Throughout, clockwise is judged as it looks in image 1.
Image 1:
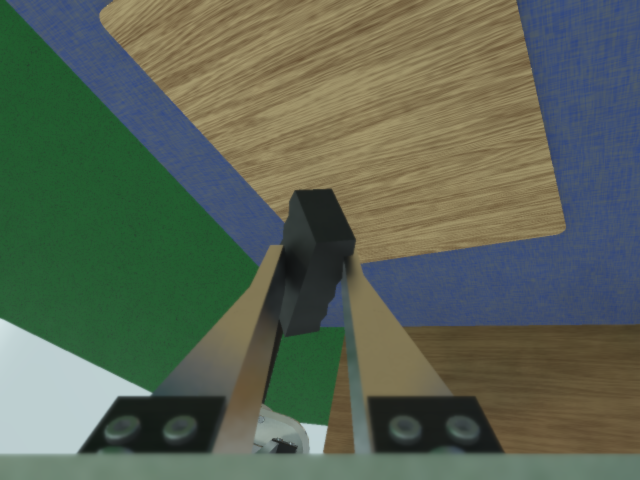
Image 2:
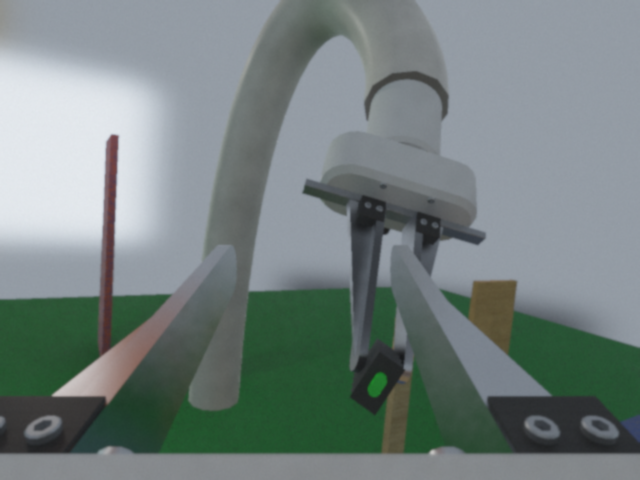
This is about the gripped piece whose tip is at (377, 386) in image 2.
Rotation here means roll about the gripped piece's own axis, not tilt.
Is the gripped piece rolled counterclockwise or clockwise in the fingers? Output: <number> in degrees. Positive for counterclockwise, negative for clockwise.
19
